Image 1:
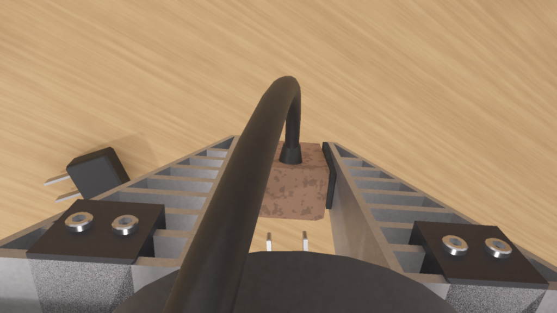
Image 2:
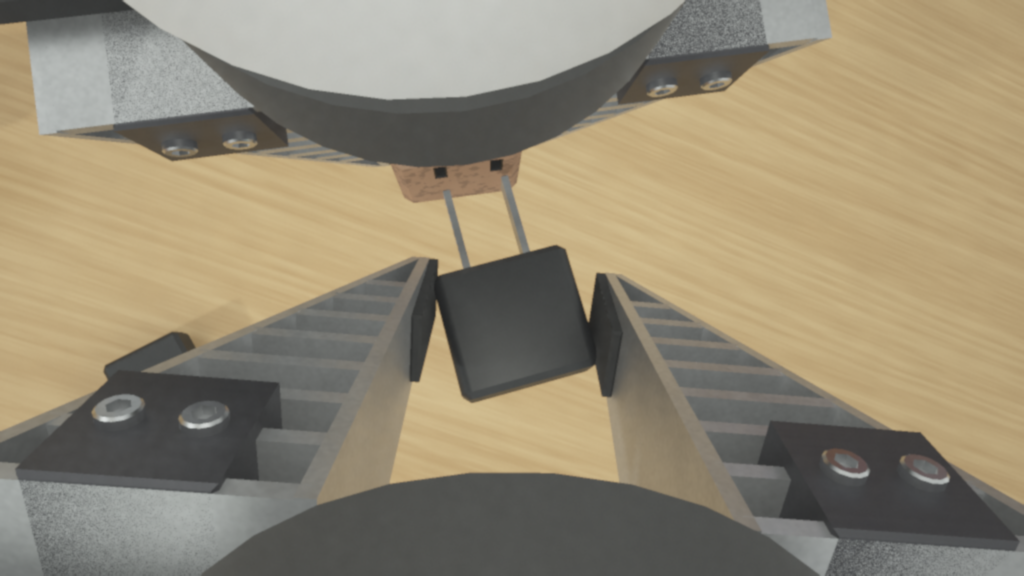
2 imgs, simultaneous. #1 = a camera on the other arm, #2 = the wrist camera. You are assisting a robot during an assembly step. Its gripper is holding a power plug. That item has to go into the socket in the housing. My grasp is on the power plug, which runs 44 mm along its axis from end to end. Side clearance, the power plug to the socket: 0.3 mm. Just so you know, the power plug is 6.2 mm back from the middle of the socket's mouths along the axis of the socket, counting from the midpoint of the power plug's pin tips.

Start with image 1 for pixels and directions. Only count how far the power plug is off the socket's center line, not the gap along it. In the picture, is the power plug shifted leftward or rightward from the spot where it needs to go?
It's shifted rightward.
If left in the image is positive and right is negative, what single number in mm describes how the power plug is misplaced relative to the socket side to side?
-1.1 mm
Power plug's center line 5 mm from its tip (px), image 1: [287, 248]
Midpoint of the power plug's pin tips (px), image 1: [286, 235]
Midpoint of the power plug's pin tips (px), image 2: [475, 187]
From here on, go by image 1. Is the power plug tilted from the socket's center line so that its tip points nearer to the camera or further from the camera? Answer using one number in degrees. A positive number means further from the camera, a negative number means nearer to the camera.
+3.6
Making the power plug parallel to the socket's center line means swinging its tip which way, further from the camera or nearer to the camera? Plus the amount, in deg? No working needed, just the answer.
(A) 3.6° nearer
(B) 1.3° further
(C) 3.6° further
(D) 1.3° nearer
A
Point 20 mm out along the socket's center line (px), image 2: [481, 254]
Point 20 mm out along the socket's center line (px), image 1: [281, 258]
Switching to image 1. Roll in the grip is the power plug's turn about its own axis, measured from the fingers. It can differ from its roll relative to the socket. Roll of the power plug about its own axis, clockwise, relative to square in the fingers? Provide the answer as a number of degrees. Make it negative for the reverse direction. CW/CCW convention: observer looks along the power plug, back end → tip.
-1.1
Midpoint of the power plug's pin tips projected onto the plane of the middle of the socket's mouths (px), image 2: [471, 159]
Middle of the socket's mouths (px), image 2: [468, 169]
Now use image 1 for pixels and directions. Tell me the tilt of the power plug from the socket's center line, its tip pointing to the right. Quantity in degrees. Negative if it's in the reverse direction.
-6.9
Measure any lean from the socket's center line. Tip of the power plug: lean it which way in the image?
Right
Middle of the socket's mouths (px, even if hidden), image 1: [285, 211]
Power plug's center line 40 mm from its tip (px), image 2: [525, 365]
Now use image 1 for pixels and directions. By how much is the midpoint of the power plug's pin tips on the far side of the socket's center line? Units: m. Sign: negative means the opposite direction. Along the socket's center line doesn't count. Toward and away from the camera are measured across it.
-0.0058
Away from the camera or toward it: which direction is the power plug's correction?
Away from the camera.
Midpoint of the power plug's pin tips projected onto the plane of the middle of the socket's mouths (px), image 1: [288, 219]
